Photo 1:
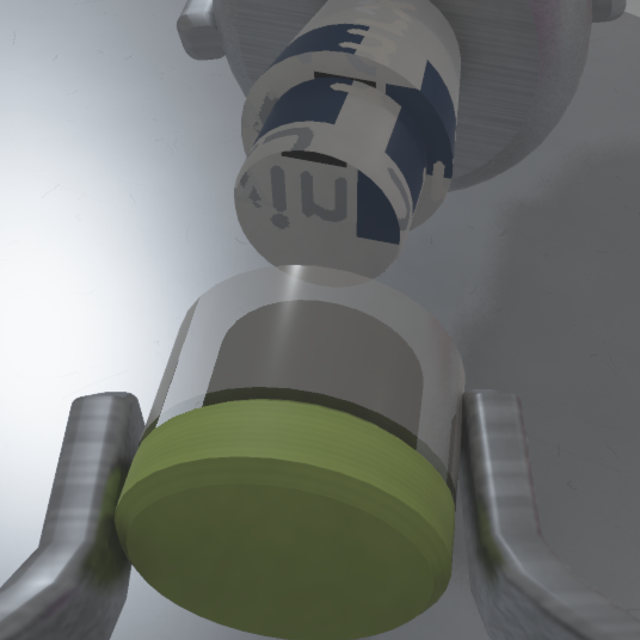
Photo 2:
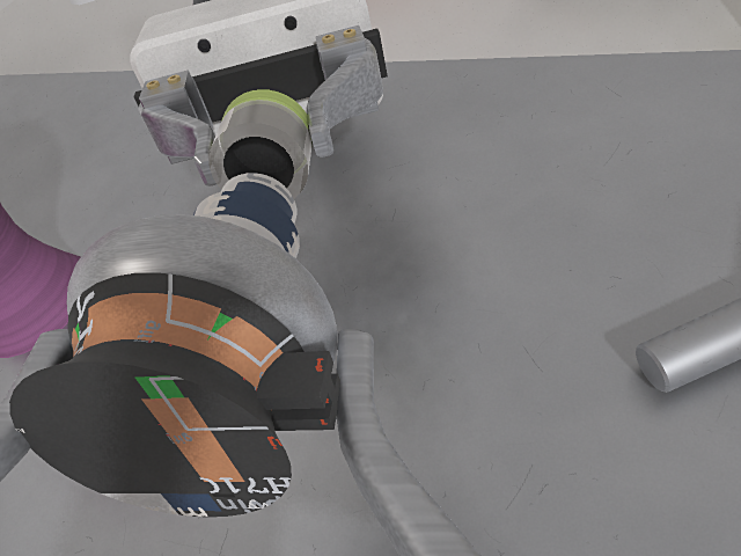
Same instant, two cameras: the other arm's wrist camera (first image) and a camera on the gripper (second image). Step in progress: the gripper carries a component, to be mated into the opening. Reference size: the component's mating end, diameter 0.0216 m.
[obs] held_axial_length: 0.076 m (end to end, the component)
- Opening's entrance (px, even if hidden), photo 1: (321, 375)
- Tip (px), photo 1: (317, 223)
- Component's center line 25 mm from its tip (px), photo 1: (365, 107)
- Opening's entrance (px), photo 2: (258, 168)
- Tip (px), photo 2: (259, 204)
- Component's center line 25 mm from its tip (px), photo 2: (234, 263)
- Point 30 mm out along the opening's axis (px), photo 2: (243, 227)
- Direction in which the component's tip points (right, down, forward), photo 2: [0.11, -0.67, 0.74]
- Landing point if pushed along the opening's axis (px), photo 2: (269, 161)
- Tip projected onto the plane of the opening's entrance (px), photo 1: (283, 361)
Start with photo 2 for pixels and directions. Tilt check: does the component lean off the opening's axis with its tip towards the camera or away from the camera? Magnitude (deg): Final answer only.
2° towards
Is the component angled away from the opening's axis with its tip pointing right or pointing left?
Right
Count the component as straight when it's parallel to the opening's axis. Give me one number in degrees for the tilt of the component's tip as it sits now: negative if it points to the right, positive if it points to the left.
-6°
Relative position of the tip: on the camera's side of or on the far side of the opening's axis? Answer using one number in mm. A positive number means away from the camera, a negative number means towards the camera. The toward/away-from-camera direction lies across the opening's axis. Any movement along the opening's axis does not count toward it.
-3.4
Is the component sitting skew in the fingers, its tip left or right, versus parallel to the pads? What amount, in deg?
6° right
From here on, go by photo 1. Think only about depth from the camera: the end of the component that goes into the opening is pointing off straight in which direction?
Away from the camera
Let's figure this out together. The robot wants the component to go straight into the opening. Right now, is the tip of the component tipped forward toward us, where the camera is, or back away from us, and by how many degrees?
Back away from us, 2 degrees.
